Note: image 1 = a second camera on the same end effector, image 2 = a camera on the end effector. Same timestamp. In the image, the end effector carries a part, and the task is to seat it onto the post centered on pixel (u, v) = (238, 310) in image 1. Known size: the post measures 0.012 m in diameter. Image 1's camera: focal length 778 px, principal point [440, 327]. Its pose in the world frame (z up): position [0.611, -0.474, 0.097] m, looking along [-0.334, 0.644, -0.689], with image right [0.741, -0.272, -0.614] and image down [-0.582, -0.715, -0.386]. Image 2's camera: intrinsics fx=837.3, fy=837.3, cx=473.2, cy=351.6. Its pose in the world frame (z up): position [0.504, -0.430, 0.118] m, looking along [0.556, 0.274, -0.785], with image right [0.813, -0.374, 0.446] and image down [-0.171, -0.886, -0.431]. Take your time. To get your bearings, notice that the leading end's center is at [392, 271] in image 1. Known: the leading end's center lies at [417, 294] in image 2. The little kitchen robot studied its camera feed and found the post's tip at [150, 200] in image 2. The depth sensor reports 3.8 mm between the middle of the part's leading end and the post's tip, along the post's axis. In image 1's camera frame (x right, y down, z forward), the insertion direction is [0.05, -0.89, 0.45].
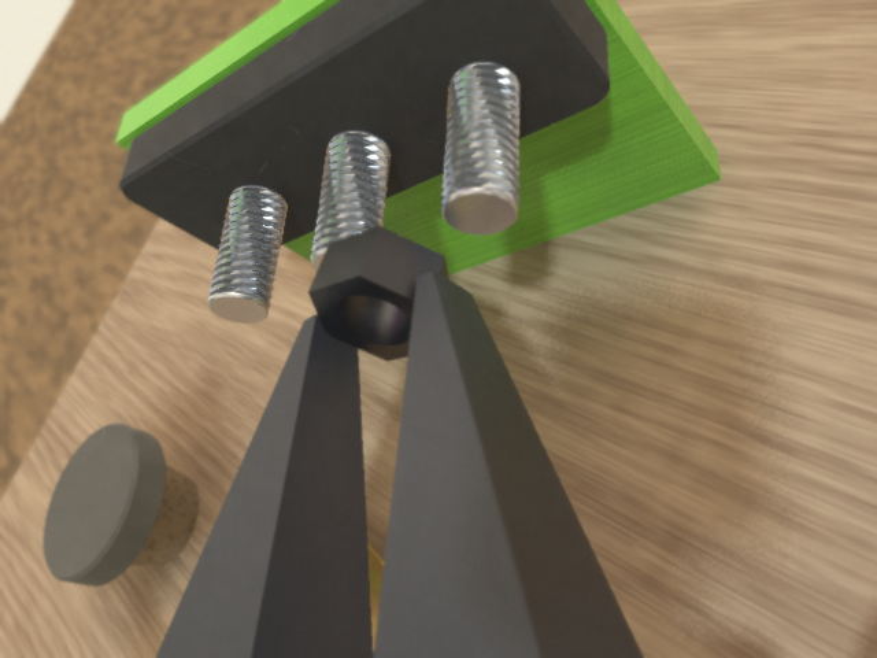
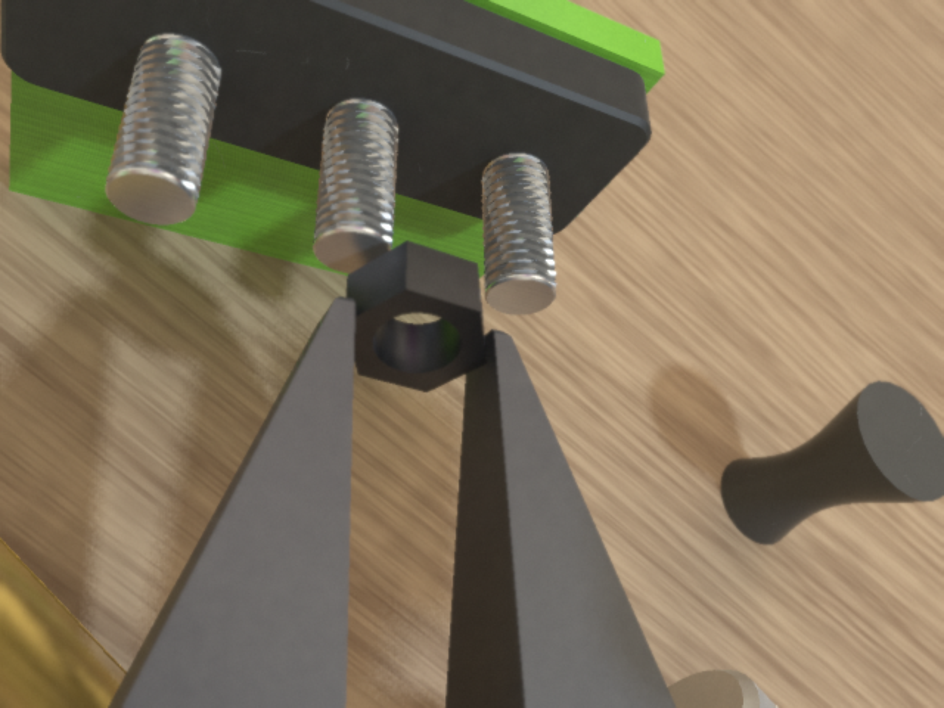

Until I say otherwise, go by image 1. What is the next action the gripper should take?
Swing the part's tail end 12.4° to the right and 5.0° further from the camera, pivoting on its leading end. Shift the part 25.5 mm to the left and 29.9 mm further from the camera. Then slide it straight on.

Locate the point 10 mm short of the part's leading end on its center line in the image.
[374, 320]

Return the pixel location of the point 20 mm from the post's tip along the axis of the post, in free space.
[219, 407]

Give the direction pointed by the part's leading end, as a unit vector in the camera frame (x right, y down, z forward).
[0.24, -0.80, 0.55]

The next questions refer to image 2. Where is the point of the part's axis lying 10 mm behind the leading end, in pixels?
[417, 343]

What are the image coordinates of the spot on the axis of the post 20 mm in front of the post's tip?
[122, 329]

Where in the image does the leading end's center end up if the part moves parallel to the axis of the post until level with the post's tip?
[417, 273]

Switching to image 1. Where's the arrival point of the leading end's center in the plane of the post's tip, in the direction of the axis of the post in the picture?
[394, 251]

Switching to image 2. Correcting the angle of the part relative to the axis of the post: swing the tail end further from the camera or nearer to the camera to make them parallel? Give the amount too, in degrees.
Further, 13.3°

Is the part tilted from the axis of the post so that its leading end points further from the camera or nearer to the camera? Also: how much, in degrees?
Further, 13.3°
